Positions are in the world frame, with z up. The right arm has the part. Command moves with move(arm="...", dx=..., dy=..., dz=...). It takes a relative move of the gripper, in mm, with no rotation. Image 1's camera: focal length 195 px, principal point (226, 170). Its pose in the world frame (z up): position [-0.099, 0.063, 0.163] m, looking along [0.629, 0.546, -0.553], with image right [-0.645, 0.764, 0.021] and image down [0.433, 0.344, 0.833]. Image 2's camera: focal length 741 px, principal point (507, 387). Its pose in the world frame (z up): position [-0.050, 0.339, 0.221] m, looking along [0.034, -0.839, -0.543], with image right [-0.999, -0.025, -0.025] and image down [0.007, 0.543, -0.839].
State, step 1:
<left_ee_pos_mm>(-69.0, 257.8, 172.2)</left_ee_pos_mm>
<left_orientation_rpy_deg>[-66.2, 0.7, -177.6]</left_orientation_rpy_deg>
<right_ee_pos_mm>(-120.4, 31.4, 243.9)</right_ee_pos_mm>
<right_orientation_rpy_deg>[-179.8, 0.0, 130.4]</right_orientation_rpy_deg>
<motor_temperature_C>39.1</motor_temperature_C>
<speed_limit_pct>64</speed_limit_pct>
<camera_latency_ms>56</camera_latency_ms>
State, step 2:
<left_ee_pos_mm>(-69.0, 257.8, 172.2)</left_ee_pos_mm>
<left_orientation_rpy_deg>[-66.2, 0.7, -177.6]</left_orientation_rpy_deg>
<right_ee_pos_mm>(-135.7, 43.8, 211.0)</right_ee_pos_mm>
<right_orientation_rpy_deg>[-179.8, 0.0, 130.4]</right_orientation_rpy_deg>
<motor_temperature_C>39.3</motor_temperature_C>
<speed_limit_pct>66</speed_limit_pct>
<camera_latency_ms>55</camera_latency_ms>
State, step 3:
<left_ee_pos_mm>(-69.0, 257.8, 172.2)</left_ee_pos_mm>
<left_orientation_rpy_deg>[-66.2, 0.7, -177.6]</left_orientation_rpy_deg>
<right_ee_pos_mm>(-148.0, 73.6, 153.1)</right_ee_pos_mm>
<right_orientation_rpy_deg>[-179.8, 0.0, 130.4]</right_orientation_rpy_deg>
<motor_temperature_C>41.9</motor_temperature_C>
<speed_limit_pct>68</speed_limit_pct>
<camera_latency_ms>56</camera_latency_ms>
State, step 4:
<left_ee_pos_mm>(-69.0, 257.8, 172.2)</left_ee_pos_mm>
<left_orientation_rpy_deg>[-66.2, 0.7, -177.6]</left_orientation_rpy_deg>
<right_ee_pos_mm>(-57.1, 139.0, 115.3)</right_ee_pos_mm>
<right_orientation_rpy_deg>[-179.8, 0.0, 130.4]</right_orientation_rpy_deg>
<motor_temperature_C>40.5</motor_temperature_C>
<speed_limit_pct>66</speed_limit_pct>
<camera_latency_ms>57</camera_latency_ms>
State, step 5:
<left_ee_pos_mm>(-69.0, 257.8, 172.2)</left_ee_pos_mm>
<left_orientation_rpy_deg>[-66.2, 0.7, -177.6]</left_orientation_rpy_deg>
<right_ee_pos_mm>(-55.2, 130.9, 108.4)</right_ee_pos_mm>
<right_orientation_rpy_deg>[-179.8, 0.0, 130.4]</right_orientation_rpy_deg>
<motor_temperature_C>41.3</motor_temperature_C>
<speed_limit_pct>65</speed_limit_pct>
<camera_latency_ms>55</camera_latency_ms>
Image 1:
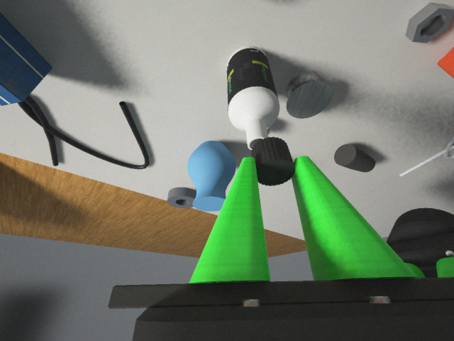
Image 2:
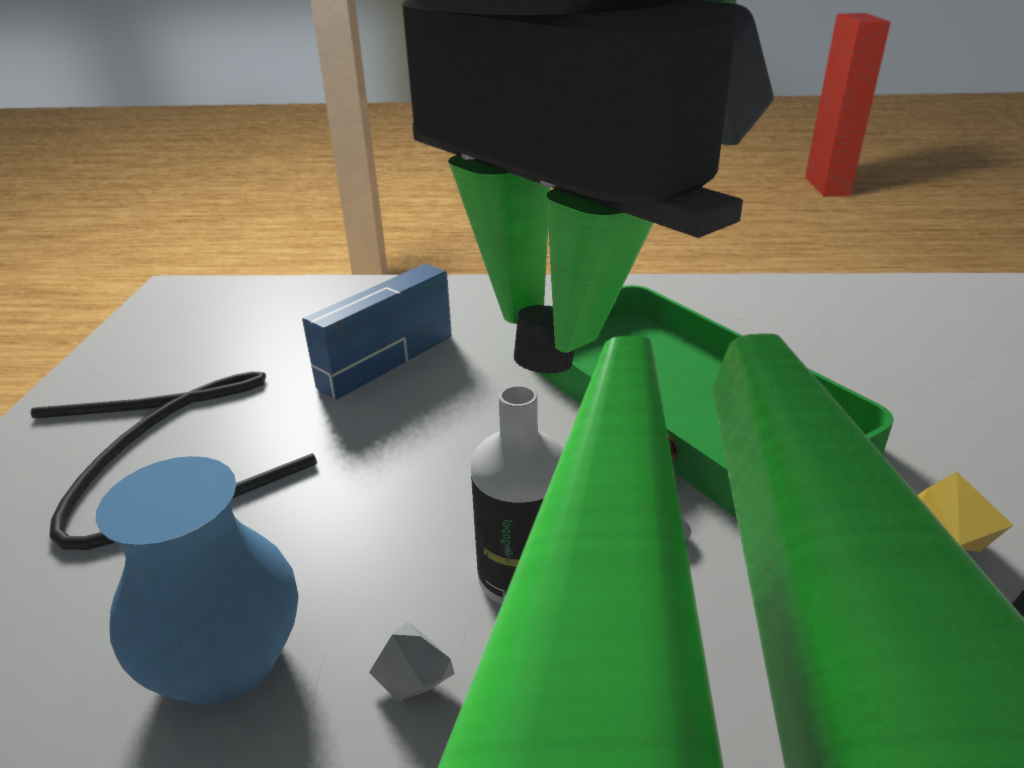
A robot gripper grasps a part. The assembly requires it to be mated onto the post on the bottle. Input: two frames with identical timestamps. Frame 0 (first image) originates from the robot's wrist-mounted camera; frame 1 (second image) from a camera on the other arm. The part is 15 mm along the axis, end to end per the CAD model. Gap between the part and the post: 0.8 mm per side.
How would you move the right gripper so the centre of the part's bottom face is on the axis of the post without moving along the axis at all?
move(arm="right", dx=8.2, dy=2.7, dz=0.0)
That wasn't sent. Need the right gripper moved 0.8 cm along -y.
move(arm="right", dx=0.0, dy=-8.0, dz=0.0)
